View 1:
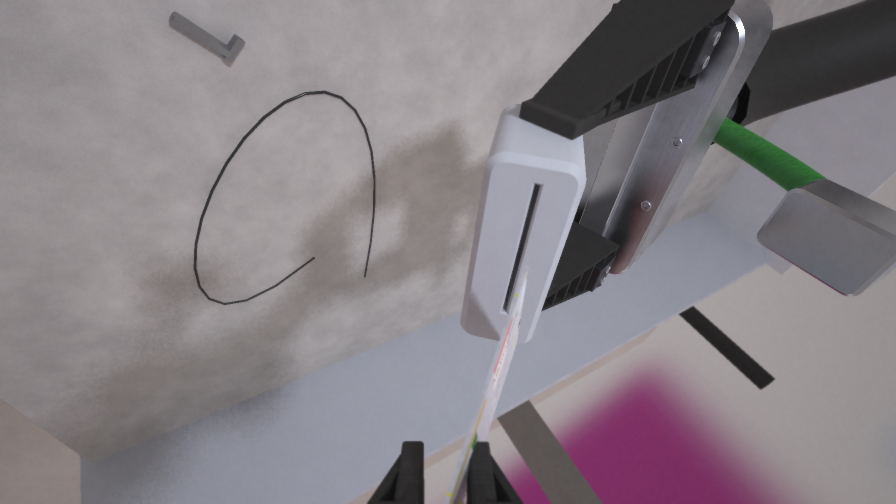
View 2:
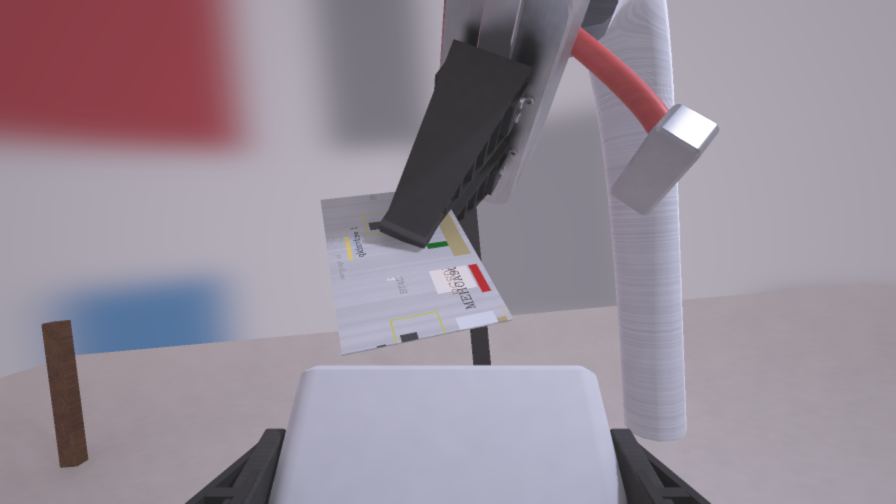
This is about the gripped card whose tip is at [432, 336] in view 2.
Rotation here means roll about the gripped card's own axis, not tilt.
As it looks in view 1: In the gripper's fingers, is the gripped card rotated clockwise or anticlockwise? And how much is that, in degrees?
5 degrees anticlockwise
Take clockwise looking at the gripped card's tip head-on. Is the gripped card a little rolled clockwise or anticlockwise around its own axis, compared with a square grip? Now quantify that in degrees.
5 degrees clockwise
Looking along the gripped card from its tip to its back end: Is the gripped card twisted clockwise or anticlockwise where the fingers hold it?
Clockwise
